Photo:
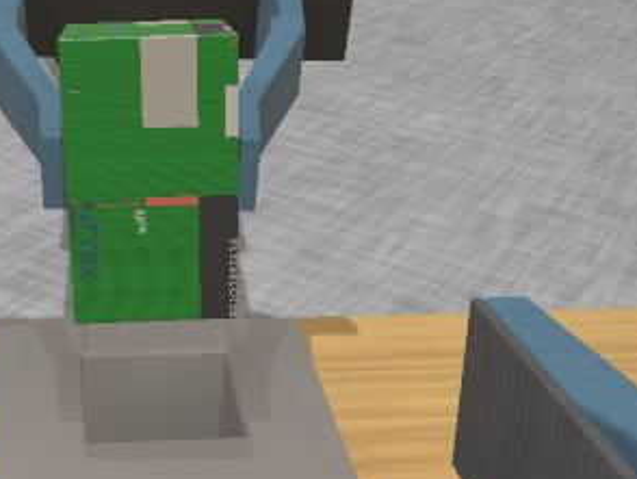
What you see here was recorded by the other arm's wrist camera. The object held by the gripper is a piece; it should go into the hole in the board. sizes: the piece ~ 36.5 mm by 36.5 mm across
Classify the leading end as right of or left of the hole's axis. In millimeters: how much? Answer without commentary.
left, 2 mm
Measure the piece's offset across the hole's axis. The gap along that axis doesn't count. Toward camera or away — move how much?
4 mm toward the camera.
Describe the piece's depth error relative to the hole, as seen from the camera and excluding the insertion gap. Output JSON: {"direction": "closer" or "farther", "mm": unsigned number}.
{"direction": "farther", "mm": 4}
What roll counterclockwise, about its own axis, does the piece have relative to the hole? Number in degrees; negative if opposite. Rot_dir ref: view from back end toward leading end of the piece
-3
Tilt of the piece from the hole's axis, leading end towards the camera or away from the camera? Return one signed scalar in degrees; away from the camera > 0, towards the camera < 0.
-11
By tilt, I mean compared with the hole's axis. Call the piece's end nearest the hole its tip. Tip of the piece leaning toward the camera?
Yes
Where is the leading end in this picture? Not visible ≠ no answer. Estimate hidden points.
(154, 295)
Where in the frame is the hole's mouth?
(161, 392)
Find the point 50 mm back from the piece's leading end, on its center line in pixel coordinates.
(147, 79)
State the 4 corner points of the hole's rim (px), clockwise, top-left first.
(83, 353), (225, 349), (247, 434), (88, 440)
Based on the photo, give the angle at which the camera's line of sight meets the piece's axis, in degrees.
71°
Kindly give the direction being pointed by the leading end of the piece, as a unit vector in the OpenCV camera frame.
[0.03, 0.92, 0.38]
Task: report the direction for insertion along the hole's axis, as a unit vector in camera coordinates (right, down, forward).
[-0.02, 0.83, 0.55]
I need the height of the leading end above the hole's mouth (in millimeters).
25 mm
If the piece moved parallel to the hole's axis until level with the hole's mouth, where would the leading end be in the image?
(152, 381)
